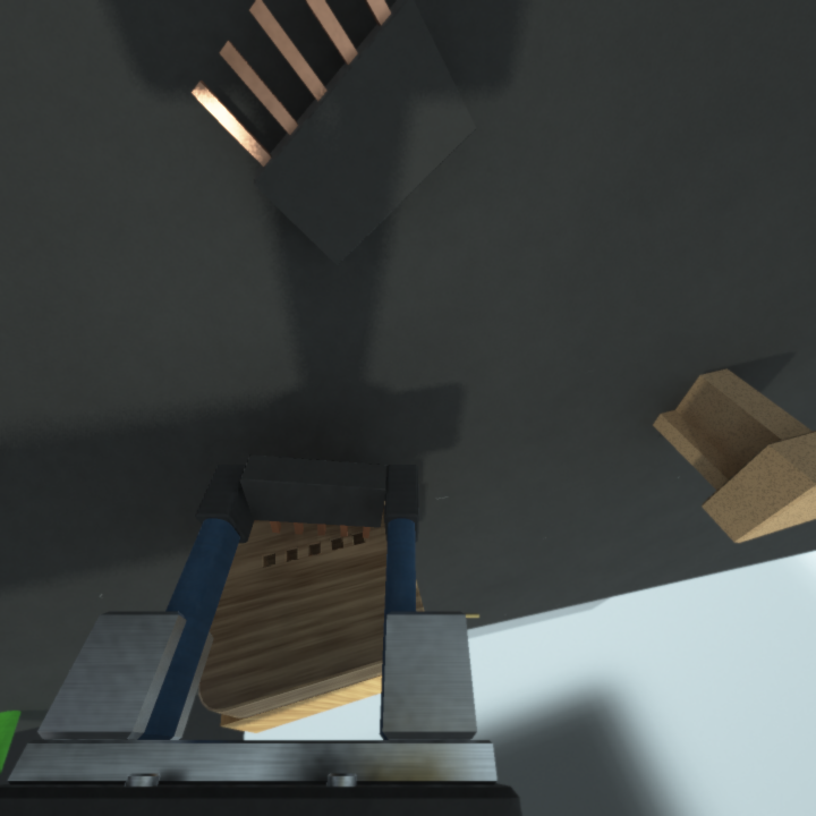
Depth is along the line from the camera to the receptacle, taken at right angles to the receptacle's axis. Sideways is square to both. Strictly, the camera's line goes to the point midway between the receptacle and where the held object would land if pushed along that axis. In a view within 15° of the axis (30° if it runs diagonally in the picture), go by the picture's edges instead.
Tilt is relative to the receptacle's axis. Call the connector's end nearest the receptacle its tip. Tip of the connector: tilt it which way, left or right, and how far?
7° to the right

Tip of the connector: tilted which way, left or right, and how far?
7° to the left

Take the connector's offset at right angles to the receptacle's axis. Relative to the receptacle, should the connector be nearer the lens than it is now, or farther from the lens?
Nearer

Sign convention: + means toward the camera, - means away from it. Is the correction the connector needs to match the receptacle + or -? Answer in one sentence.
The correction is +.

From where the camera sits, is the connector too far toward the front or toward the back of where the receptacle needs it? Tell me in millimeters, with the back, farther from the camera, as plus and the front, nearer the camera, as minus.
+2.8 mm

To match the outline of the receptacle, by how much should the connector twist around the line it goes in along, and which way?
Anticlockwise, 14°.

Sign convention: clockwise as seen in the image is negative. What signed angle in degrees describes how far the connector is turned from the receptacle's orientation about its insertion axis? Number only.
-14

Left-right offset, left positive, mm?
-4.5 mm
